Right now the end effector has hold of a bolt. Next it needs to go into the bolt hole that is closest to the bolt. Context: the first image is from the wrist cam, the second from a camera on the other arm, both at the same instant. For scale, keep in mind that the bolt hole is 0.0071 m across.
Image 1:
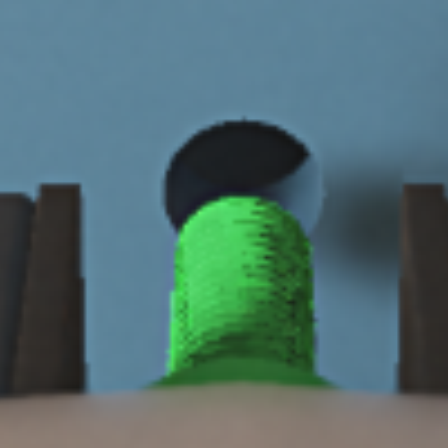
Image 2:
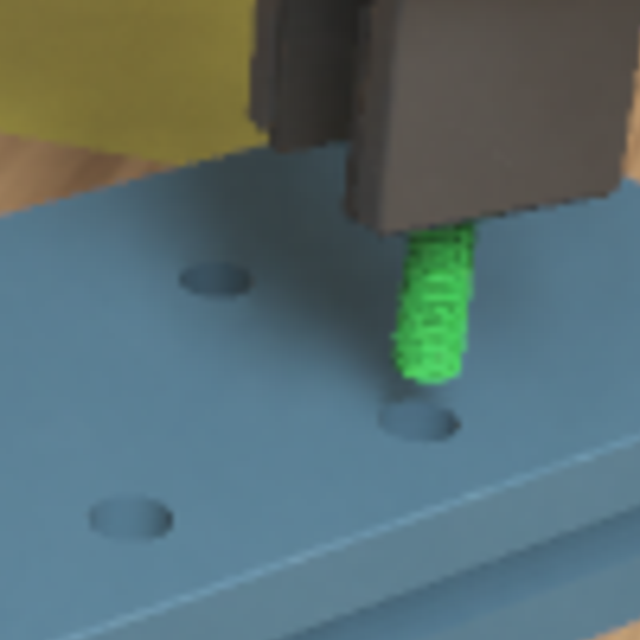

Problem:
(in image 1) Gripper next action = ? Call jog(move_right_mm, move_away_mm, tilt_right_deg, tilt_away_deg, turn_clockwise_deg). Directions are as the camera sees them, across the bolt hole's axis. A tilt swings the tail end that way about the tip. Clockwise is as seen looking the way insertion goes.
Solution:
jog(0.0, -0.2, 0, 0, 0)
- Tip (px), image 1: (243, 255)
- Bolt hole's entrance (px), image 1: (243, 192)
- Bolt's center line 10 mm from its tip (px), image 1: (242, 371)
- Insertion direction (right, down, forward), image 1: [0.00, -0.48, 0.88]
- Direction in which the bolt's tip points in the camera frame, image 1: [0.00, -0.48, 0.88]
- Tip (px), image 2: (426, 365)
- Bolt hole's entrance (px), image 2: (418, 421)
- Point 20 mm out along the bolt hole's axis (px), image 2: (441, 214)
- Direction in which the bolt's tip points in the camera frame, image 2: [-0.03, 0.82, 0.58]
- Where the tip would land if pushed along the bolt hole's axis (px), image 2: (420, 421)
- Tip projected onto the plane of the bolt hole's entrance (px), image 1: (243, 197)

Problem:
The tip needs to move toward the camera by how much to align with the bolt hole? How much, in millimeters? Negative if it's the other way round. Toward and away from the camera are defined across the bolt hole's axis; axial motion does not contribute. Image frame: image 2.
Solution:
0.1
